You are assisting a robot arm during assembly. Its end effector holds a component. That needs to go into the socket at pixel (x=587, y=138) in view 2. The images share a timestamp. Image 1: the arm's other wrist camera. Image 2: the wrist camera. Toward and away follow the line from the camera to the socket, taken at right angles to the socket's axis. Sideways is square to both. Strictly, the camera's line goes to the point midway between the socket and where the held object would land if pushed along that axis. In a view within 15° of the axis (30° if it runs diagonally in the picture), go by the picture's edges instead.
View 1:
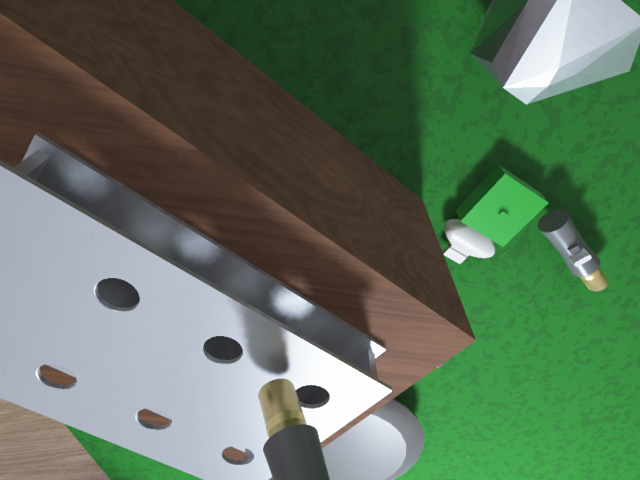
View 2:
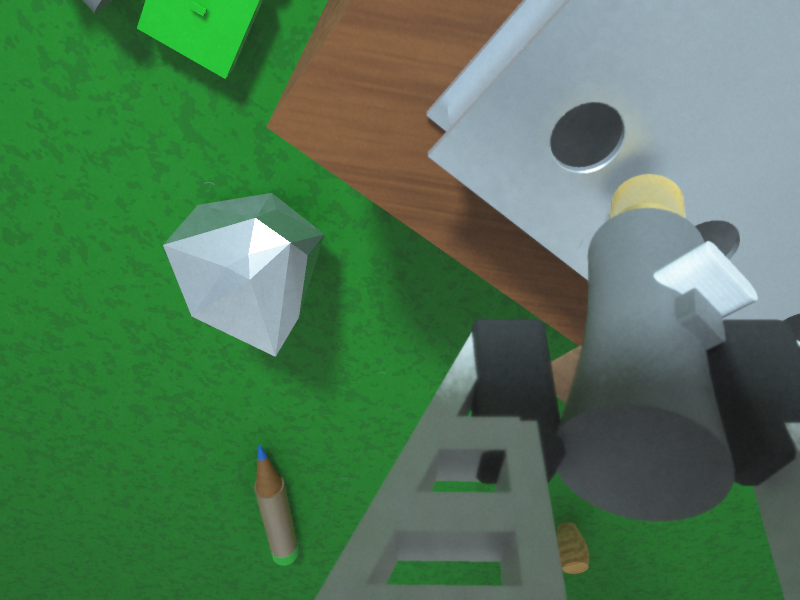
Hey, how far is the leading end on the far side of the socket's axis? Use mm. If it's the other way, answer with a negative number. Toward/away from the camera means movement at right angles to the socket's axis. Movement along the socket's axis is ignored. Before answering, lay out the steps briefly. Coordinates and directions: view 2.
View 2: leading end at (646, 204), socket at (587, 138)
View 1: leading end at (275, 390), socket at (311, 397)
Let g be the gap along the axis, d the offset away from view 2's camera, and s the offset to the right in view 2
s ≈ 2.7 mm
In view 2 it looks 13.8 mm out along the axis: 0.48 g + 0.88 d - 0.03 s = 13.8
In view 1 it looks -1.7 mm out along the axis: 0.79 g - 0.47 d + 0.38 s = -1.7
Solving: g = 4.5 mm, d = 13.3 mm
So: 13.3
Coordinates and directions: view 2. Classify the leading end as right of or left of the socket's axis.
right
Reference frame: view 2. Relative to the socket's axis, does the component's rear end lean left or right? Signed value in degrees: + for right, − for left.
-13
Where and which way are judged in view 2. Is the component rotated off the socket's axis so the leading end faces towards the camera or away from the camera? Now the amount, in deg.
14° away
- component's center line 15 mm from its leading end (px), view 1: (289, 436)
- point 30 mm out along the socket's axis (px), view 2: (647, 249)
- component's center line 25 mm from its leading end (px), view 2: (643, 291)
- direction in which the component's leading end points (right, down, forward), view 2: [0.33, -0.55, 0.76]
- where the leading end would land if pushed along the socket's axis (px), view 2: (638, 190)
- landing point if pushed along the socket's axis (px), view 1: (277, 377)
